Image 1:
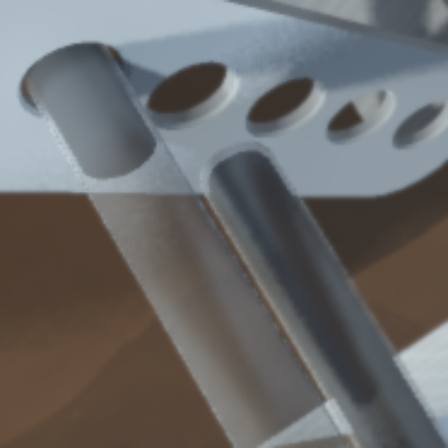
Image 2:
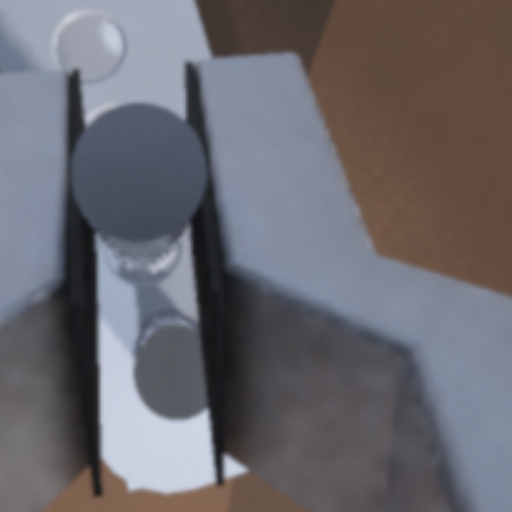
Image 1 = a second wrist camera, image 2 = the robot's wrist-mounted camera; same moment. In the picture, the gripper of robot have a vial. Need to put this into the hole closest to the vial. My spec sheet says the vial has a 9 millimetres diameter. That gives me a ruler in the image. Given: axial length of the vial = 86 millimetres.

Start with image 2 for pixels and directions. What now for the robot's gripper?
It's lined up and straight, so push it straight in.
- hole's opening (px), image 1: (193, 96)
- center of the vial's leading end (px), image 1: (233, 164)
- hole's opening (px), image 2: (142, 244)
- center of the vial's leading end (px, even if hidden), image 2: (143, 240)
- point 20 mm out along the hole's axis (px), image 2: (140, 237)
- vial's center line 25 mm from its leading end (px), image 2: (142, 229)
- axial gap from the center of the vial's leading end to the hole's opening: 9.8 mm
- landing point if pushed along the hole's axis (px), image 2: (144, 243)
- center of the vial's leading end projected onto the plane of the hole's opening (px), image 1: (192, 98)

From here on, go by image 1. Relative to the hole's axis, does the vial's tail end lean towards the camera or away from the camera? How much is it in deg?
0 degrees

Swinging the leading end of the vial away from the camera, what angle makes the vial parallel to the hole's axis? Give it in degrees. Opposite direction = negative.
0
